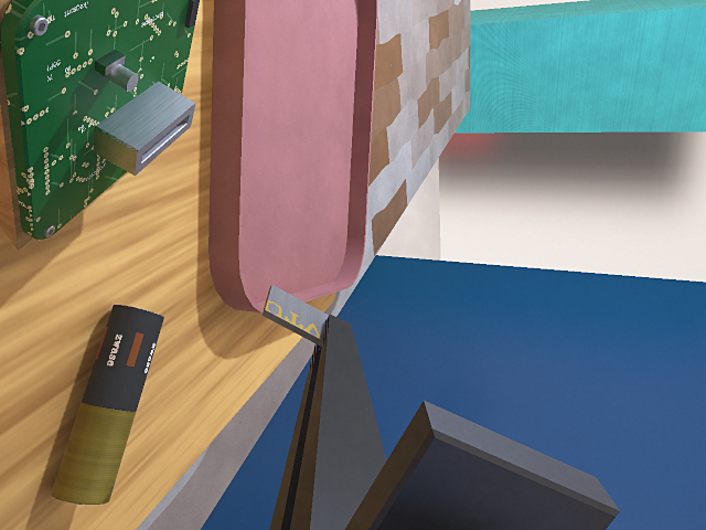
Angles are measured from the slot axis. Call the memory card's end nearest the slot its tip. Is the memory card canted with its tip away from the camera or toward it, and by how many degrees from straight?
Tip toward the camera, 7°
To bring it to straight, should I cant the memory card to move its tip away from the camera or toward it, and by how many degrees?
Tip away from the camera, 7°
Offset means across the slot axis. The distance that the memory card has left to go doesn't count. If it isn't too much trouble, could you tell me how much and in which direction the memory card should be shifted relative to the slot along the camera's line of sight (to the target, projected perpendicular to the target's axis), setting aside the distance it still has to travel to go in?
9 mm toward the camera
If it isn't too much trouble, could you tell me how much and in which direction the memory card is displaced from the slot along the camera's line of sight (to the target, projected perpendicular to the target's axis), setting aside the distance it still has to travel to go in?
9 mm away from the camera
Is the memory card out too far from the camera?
Yes
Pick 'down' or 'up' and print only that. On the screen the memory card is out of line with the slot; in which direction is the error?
down
